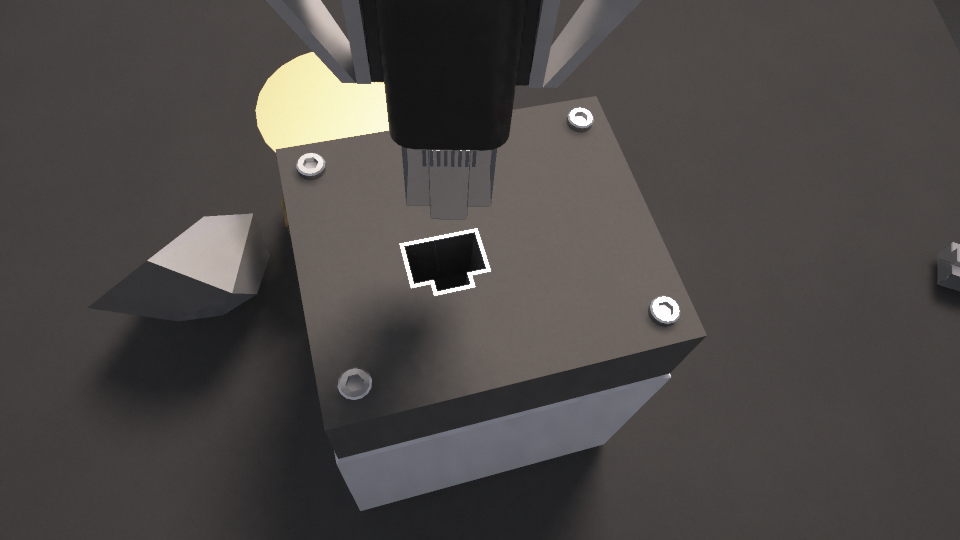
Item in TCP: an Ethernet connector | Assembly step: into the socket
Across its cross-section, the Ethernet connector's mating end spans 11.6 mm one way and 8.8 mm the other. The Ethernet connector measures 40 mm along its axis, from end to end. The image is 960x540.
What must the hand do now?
Roll the Ethernet connector 15° counterclockwise, as seen from its top. Then guide it straight in.
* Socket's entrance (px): (445, 257)
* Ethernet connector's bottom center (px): (448, 187)
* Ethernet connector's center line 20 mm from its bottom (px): (450, 83)
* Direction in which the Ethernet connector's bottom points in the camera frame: [-0.05, 0.49, 0.87]
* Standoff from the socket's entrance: 20 mm
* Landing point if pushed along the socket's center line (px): (444, 257)
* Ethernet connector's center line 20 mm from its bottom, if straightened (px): (455, 86)
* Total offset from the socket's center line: 0 mm
